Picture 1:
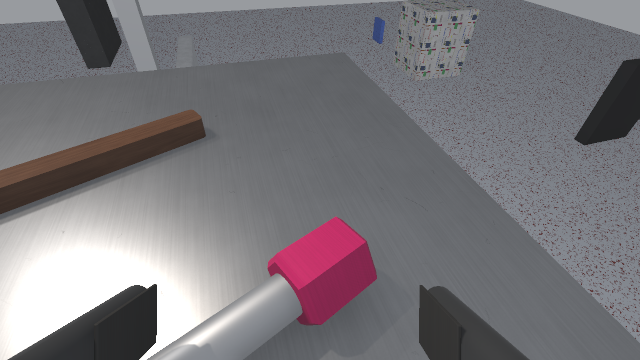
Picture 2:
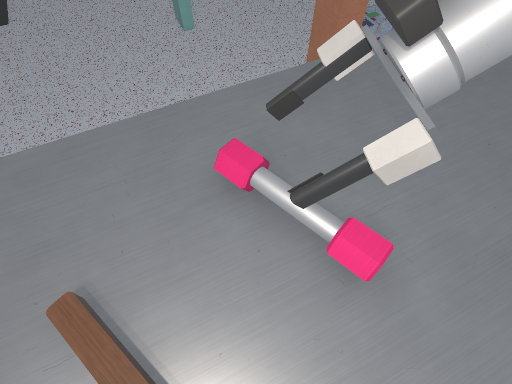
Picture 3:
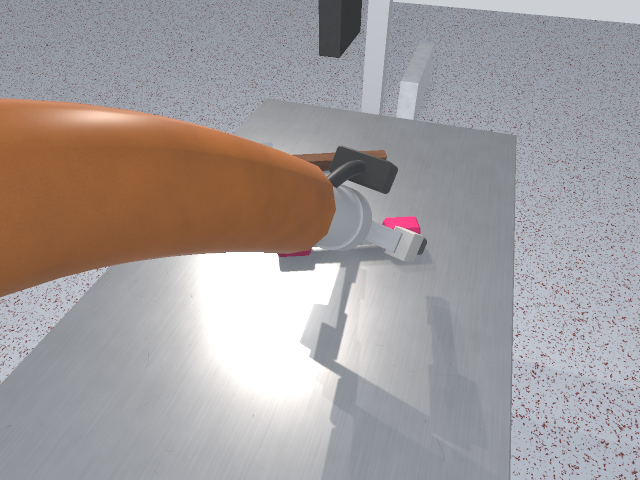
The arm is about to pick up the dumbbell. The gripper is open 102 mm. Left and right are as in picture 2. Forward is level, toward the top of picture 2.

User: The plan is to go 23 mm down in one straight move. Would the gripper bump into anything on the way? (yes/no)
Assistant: yes
